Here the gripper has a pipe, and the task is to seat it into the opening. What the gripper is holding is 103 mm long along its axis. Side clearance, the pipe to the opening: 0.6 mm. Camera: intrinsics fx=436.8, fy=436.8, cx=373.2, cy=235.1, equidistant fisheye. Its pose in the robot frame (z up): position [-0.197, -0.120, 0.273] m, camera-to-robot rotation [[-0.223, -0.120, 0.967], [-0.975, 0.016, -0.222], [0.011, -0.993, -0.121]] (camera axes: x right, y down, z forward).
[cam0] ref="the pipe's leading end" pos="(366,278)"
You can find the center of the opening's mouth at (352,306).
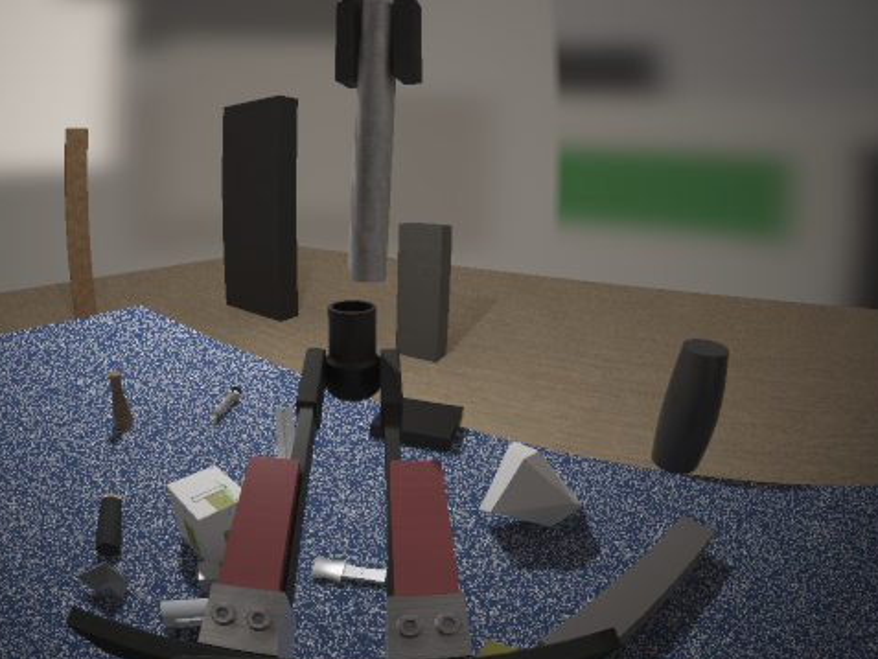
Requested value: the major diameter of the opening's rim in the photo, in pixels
40 px
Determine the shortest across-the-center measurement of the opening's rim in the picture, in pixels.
11 px
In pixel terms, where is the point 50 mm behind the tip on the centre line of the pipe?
(373,142)
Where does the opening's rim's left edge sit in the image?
(332,306)
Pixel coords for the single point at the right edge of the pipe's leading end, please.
(385,279)
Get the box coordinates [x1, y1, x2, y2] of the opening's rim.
[331, 301, 372, 312]
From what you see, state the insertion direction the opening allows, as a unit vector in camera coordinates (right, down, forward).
[-0.01, 0.99, 0.12]
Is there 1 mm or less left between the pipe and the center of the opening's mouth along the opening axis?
no
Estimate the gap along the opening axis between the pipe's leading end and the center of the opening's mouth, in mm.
11 mm
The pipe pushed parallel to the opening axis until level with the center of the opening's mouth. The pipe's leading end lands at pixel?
(366,307)
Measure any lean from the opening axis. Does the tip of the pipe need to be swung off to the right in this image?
Yes.
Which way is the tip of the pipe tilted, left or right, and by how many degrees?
Left, 2.6 degrees
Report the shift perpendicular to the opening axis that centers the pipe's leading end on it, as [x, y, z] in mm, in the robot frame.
[3.1, 5.0, 0.0]
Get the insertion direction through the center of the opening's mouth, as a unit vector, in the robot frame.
[0.00, -0.01, -1.00]
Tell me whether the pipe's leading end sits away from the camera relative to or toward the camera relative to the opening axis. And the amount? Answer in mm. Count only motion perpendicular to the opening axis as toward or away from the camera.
Unclear from this view: somewhere between 4 mm toward and 7 mm away. A closer look or another angle would help.
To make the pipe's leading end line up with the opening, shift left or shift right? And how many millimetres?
left, 5 mm
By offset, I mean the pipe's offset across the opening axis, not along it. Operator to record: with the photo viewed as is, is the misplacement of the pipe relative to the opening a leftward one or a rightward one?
Rightward
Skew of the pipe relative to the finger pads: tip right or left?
left
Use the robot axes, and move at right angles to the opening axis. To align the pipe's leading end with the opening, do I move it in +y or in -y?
+y
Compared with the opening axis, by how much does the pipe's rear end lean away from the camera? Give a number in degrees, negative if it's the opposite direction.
0.6
